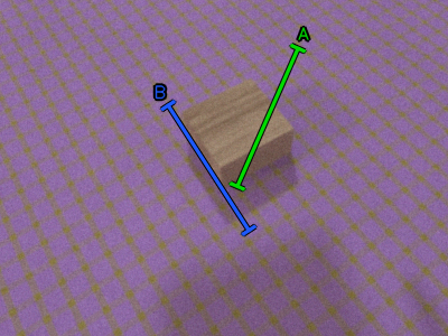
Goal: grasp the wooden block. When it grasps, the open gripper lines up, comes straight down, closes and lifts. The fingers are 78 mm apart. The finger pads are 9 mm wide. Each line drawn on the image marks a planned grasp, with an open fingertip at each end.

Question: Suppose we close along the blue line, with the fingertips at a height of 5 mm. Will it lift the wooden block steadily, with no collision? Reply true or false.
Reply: true
